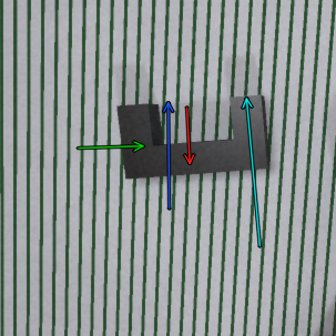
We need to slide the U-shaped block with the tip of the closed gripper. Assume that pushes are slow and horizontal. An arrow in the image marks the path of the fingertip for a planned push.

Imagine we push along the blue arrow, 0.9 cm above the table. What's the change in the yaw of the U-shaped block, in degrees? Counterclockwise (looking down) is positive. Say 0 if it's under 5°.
-52
